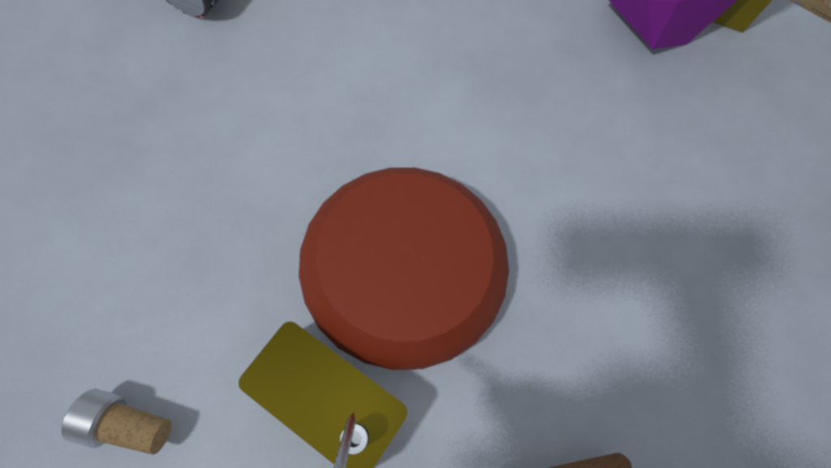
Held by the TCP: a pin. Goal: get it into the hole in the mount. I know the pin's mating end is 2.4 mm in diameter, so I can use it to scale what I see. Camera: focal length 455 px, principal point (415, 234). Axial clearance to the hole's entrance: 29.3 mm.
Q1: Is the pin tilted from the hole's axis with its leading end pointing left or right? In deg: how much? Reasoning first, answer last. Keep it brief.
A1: Leading end at (353, 412)
10 mm back along its center line: (346, 438)
If it were straight, that would be at (350, 413)
The difference has a component of 2.6 px left
At about 4.34 px/mm, that's 2.6 / 4.34 = 0.6 mm
Its tail end leans asin(0.6 / 10) = 3° that way, so its leading end points right
Final answer: 3 degrees right

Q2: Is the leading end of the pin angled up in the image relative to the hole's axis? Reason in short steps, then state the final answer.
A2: Leading end at (353, 412)
10 mm back along its center line: (346, 438)
If it were straight, that would be at (350, 413)
The difference has a component of 25.7 px down in the image
At about 4.69 px/mm, that's 25.7 / 4.69 = 5.5 mm
Its tail end leans asin(5.5 / 10) = 33° that way, so its leading end points up in the image
Final answer: yes

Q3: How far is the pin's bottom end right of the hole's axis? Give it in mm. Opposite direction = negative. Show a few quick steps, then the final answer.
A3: Leading end at (353, 412), hole at (353, 439)
Gap along the axis ≈ 29.3 mm
Pushed straight in, it lands at (361, 412)
Its miss has a component of 6.2 px right
Scale that way ≈ 3.24 px/mm
Offset = 6.2 / 3.24 = 1.9 mm
Final answer: 1.9

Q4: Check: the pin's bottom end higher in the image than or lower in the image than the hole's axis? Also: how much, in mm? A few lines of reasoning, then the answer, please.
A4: Leading end at (353, 412), hole at (353, 439)
Gap along the axis ≈ 29.3 mm
Pushed straight in, it lands at (361, 412)
Its miss has a component of 26.7 px up in the image
Scale that way ≈ 3.51 px/mm
Offset = 26.7 / 3.51 = 7.6 mm
Final answer: 7.6 mm higher

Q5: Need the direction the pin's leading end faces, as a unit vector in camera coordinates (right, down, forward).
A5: [0.02, -0.21, 0.98]

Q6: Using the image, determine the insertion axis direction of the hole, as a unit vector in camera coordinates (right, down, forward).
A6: [-0.05, 0.36, 0.93]

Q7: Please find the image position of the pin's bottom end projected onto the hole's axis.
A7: (344, 446)
